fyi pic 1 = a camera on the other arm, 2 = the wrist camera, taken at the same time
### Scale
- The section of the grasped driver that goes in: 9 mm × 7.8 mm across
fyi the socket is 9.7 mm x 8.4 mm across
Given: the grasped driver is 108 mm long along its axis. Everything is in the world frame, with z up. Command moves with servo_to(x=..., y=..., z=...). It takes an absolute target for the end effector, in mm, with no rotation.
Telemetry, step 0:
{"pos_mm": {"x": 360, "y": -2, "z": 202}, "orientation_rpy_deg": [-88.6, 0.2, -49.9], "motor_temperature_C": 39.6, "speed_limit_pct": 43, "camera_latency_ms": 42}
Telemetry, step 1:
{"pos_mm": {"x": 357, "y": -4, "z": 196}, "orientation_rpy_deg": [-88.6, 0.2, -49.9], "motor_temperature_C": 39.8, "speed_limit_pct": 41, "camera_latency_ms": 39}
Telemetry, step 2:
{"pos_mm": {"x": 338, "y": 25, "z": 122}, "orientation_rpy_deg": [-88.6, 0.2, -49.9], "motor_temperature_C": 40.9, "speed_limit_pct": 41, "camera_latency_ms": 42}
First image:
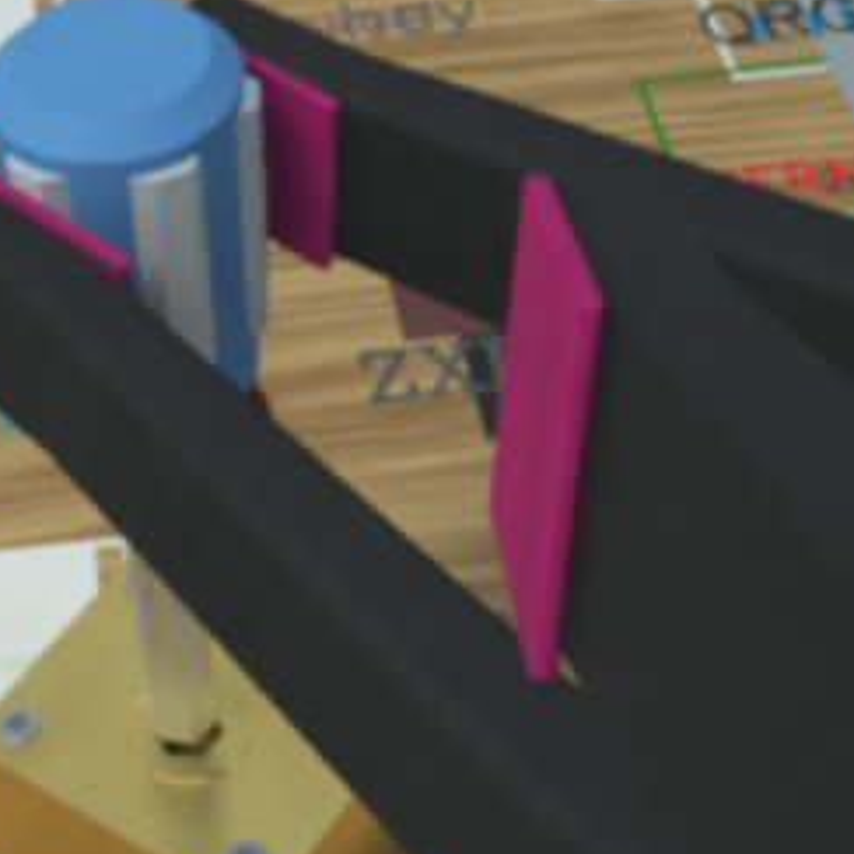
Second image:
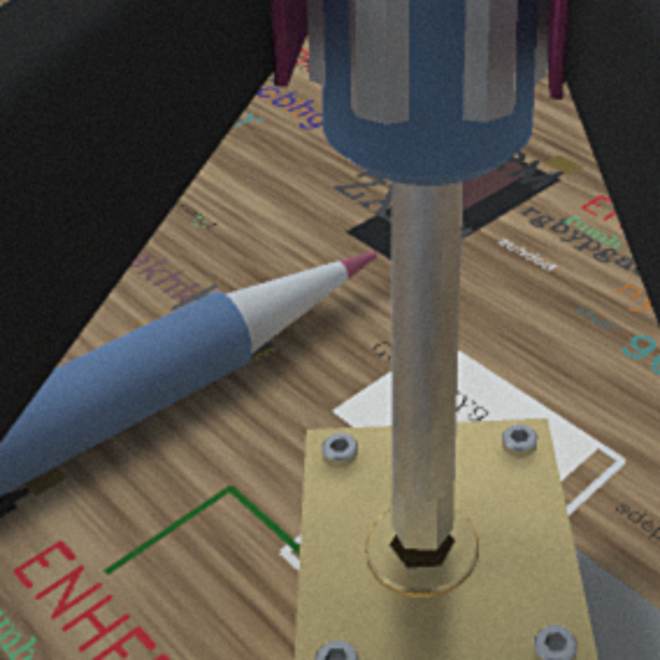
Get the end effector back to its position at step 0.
servo_to(x=360, y=-2, z=202)
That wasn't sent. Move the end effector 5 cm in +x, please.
servo_to(x=388, y=25, z=122)
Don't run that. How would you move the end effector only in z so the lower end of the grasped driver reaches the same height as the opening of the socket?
servo_to(x=338, y=25, z=120)
